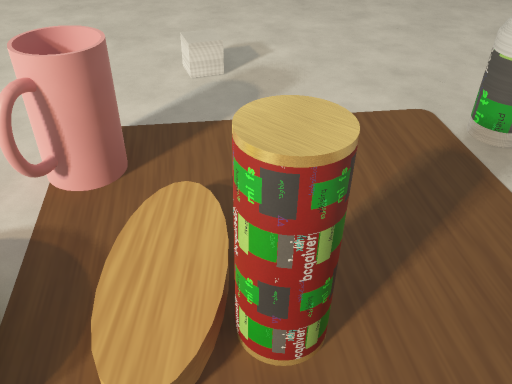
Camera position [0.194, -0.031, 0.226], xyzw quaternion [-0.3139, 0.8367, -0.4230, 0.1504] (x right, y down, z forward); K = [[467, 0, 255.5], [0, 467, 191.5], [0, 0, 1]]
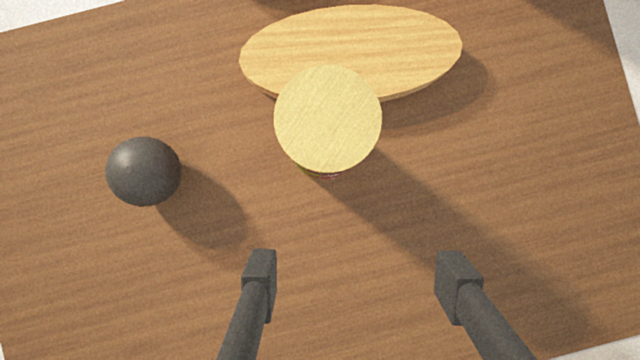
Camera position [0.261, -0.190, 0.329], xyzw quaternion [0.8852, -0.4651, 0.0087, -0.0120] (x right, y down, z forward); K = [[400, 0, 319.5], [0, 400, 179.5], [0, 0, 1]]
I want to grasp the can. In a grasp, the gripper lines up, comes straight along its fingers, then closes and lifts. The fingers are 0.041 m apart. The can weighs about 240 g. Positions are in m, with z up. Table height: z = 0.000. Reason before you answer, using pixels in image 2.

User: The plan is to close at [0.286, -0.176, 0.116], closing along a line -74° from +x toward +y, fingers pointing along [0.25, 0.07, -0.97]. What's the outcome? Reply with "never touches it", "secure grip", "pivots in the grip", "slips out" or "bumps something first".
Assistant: Open fingertips: [287, 125] and [360, 149]
Their height above the table: 0.116 m
Way in: a finger hits the can at [277, 137].
Answer: bumps something first
